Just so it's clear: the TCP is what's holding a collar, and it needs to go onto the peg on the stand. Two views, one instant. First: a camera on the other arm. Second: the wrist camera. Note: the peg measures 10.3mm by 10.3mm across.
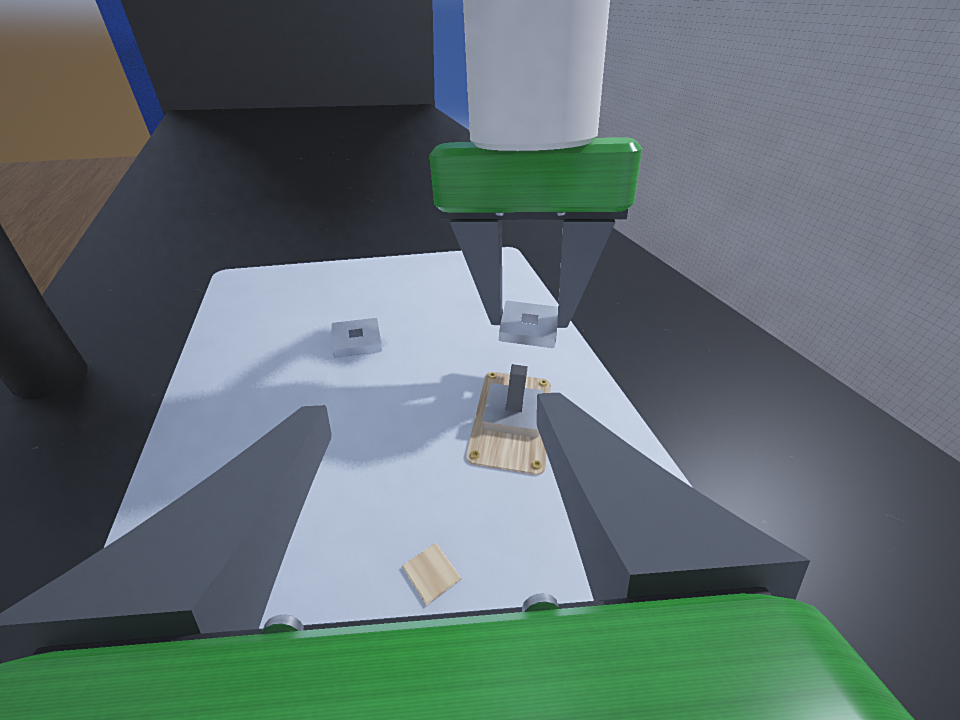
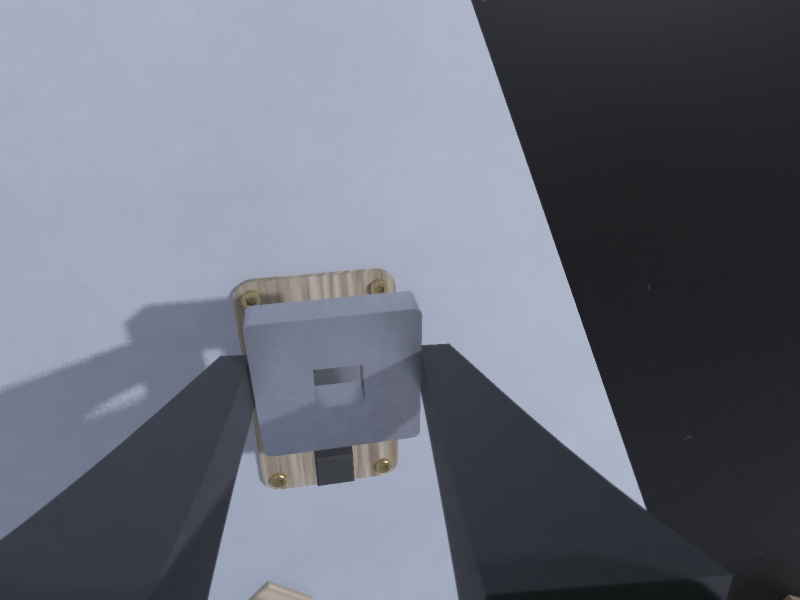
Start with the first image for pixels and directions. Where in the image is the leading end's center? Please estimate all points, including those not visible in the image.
(528, 328)

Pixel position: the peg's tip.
(519, 369)

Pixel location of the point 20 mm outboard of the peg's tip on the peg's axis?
(522, 344)

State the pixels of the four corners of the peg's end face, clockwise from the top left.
(512, 364), (526, 366), (525, 375), (510, 373)

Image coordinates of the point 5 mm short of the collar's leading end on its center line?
(529, 322)

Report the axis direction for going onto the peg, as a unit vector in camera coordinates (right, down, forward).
[-0.04, 0.76, 0.64]

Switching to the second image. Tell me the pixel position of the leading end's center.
(336, 365)

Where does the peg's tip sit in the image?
(335, 471)

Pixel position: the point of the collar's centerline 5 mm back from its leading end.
(338, 378)

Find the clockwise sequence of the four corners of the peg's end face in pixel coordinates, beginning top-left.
(317, 461), (351, 457), (352, 481), (319, 485)

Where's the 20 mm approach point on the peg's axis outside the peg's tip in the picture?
(342, 532)

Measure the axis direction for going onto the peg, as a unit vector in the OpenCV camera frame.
[-0.18, -0.49, 0.86]

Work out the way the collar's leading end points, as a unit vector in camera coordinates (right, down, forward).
[-0.18, -0.51, 0.84]

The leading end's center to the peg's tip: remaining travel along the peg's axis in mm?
4.8 mm

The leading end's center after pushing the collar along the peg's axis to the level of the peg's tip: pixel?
(334, 353)

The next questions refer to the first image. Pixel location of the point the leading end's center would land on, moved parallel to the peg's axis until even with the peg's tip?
(527, 333)

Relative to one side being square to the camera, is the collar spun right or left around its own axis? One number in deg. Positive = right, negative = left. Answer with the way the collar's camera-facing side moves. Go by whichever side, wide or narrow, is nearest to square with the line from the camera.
0

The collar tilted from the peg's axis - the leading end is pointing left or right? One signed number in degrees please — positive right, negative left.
0

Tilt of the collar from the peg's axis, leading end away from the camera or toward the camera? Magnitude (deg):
2° away

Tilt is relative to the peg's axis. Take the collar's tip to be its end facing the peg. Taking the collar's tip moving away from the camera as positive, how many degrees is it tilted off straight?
2°

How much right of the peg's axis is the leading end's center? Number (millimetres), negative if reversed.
2.4

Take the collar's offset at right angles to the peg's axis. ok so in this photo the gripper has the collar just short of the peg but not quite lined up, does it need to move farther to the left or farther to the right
farther to the left

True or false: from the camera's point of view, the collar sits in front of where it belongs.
False

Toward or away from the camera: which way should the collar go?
Toward the camera
